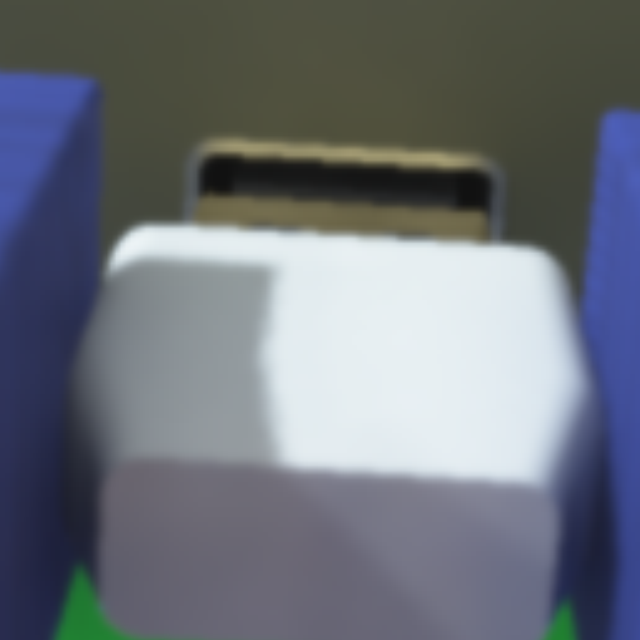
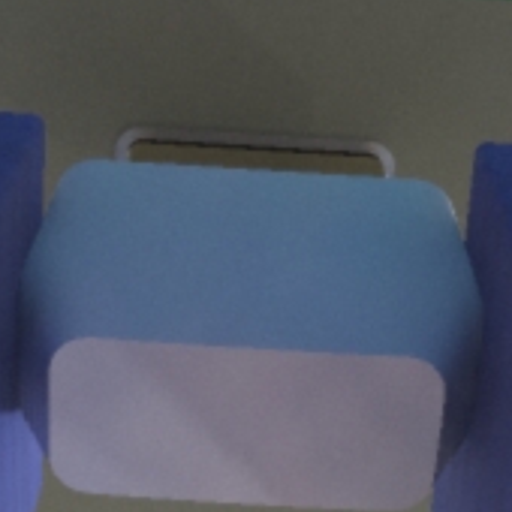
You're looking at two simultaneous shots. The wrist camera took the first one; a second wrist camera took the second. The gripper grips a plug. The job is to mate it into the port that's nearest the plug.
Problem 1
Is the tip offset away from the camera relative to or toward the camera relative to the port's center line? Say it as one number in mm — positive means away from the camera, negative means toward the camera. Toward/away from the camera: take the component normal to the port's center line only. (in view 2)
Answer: -1
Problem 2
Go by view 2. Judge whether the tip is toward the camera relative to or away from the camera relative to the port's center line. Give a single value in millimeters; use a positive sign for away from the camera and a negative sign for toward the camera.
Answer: -1
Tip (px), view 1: (340, 247)
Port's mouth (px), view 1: (344, 209)
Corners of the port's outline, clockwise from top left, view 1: (200, 150), (494, 169), (485, 266), (196, 248)
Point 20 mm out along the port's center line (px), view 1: (336, 390)
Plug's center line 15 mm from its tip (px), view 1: (334, 386)
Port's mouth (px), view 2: (253, 188)
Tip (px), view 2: (254, 189)
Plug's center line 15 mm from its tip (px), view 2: (249, 296)
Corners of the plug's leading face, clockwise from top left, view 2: (129, 140), (385, 156), (377, 237), (126, 221)
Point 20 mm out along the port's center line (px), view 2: (246, 334)
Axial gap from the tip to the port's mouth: 3 mm
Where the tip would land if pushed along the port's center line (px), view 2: (255, 173)
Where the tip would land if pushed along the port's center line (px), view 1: (341, 226)
